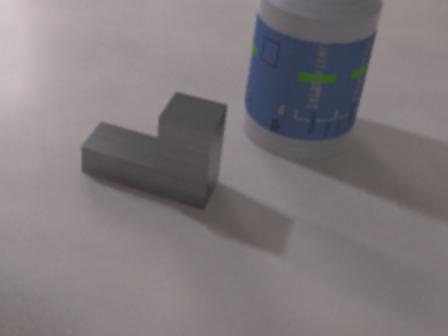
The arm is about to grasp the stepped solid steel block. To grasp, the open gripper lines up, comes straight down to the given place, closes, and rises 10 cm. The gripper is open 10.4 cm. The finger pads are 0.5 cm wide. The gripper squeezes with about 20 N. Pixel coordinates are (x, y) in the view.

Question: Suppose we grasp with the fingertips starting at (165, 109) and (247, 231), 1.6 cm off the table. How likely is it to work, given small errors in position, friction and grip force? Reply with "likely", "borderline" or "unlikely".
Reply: borderline
